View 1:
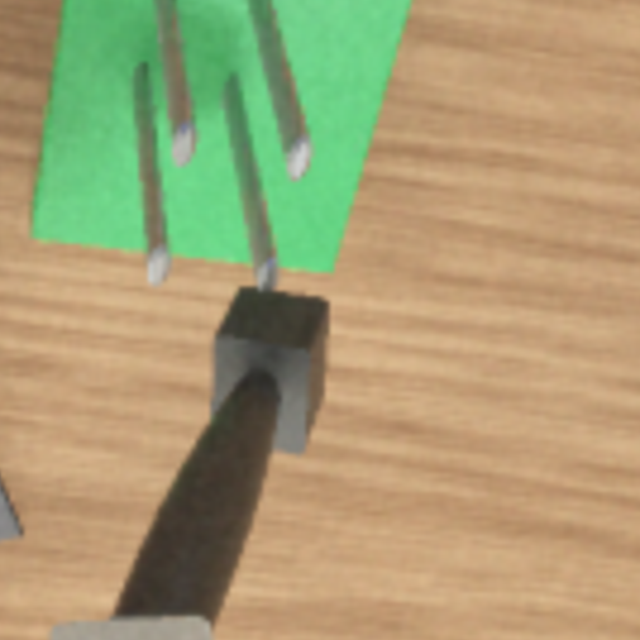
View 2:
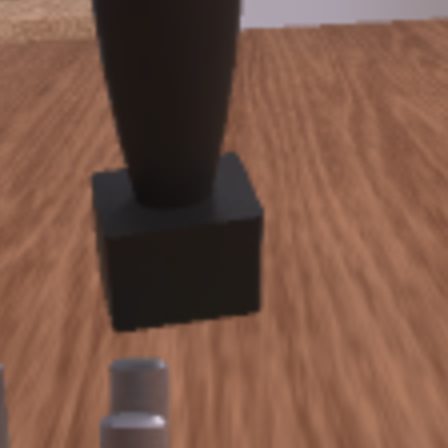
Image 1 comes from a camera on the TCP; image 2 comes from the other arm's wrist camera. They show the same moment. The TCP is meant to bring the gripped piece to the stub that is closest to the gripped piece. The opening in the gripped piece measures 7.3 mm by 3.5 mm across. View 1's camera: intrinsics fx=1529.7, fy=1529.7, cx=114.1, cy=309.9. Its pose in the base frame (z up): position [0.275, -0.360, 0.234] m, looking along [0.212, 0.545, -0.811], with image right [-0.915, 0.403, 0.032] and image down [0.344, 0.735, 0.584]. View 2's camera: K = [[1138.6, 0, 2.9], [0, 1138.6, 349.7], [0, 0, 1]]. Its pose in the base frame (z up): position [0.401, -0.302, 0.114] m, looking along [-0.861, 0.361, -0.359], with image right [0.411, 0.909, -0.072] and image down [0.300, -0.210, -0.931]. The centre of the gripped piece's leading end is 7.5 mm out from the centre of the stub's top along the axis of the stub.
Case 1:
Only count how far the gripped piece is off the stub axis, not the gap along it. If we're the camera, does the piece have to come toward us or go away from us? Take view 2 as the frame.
toward us

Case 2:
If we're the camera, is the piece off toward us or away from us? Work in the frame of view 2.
away from us

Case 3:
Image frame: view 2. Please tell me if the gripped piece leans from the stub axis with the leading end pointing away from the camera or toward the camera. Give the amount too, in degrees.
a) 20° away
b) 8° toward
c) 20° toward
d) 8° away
a

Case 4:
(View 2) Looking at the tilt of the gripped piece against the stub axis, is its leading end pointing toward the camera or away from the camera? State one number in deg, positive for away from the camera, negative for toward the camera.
20

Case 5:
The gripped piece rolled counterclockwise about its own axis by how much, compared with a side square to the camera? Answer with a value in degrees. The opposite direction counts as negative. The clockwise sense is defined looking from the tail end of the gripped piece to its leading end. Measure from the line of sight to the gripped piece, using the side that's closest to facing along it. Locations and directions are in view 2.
10

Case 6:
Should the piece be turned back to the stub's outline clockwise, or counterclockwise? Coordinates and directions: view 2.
clockwise

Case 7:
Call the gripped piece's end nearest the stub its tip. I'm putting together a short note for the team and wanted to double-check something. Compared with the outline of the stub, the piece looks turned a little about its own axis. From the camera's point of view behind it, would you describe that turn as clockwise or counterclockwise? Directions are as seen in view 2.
Counterclockwise

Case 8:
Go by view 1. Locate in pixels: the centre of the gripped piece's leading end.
(281, 342)

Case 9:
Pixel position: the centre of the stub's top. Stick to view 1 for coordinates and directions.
(269, 281)

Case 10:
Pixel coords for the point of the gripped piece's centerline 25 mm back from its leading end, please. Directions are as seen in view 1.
(234, 452)

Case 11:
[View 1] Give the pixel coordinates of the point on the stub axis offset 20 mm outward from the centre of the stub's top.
(287, 373)

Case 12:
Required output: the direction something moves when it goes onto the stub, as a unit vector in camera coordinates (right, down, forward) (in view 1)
[-0.03, -0.58, 0.81]

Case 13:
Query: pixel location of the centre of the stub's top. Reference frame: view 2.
(138, 359)

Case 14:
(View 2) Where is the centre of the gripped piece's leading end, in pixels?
(177, 290)

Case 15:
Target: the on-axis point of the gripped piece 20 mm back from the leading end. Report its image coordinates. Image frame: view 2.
(171, 133)

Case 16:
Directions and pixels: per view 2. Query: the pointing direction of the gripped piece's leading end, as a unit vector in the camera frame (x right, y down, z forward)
[0.13, 0.75, 0.65]

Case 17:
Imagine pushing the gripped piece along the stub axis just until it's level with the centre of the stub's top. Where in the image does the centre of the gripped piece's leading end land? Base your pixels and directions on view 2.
(178, 353)

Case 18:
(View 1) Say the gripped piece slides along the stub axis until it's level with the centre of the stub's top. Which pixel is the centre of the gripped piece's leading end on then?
(275, 309)

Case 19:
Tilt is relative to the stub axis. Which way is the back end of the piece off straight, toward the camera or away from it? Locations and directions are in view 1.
Toward the camera, by 8°.

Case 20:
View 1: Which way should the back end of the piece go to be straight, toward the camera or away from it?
Away from the camera, by 8°.
